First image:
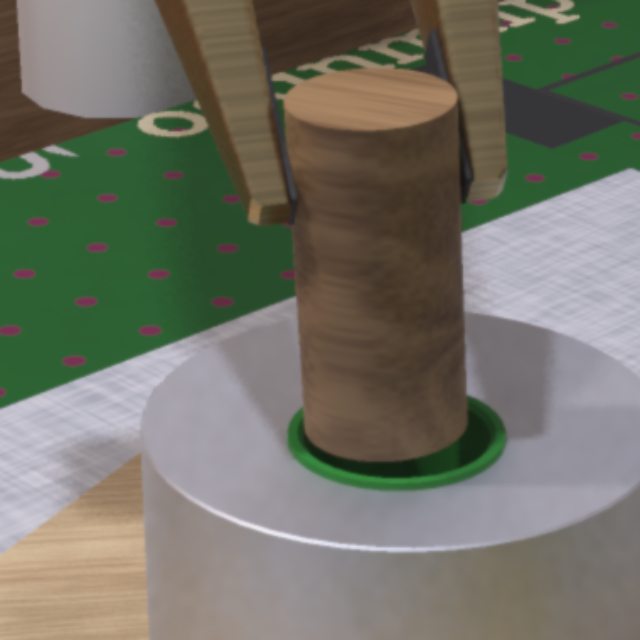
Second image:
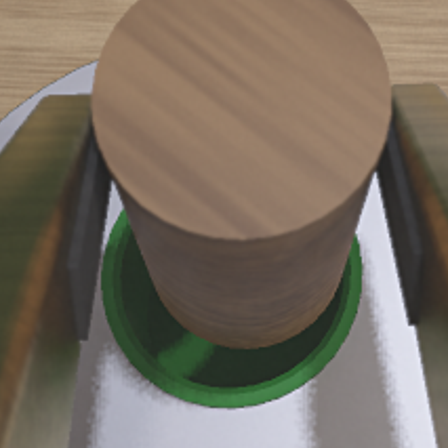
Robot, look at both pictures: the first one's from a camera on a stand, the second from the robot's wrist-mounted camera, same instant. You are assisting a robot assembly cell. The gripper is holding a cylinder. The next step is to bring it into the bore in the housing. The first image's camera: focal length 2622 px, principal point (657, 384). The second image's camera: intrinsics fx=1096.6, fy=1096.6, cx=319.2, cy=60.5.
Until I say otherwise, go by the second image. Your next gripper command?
Tilt the cylinder's back end 2.8° left, pivoting on its tip. Shift the cylinder 2.4 mm left and 2.6 mm down in the image. Then guide it straight in.
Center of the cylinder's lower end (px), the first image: (386, 422)
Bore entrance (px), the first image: (397, 430)
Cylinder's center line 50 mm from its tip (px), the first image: (373, 162)
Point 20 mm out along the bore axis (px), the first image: (398, 330)
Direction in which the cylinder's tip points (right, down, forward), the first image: [-0.01, 0.89, 0.46]
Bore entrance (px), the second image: (232, 271)
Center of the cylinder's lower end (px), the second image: (247, 248)
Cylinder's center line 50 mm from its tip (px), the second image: (243, 133)
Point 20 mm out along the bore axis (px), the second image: (221, 237)
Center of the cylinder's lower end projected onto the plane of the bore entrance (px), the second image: (248, 254)
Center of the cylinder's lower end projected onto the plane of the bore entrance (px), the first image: (386, 438)

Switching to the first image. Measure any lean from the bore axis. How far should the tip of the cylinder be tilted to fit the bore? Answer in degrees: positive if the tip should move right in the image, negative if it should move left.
-2.8°

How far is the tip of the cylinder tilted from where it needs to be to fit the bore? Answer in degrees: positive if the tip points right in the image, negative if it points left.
+2.8°
